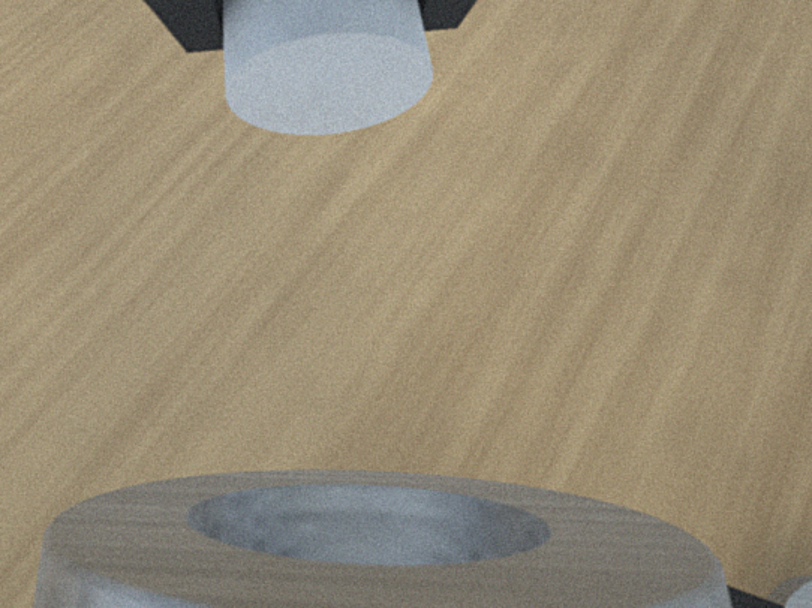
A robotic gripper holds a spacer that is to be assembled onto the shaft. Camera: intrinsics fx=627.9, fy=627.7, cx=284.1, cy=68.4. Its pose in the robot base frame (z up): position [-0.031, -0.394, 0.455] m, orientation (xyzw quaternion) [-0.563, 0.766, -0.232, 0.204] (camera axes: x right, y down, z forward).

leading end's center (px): (363, 514)
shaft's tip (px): (328, 90)
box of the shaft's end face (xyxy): [225, 33, 432, 134]
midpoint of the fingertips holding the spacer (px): (364, 603)
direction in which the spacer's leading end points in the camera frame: [0.01, -0.90, 0.43]
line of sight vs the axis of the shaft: 62°
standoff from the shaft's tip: 32.2 mm
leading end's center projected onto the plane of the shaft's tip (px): (316, 96)
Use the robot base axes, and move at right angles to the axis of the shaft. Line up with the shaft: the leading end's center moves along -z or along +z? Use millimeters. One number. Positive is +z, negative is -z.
0.9
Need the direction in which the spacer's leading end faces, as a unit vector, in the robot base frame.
[0.94, -0.30, 0.18]
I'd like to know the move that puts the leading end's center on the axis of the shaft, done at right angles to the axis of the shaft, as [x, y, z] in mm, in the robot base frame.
[-0.3, -1.1, 0.9]
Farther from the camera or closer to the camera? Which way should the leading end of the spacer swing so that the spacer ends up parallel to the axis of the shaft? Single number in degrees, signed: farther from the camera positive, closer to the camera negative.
5
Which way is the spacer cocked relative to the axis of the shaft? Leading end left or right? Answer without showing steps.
right
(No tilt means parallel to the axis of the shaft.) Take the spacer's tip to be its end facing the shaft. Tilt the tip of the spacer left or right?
Left
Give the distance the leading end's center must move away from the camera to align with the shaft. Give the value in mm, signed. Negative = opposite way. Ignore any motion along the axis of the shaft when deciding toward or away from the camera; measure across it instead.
-0.8
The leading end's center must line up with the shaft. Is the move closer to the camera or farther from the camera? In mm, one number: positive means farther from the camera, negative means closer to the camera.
-0.8
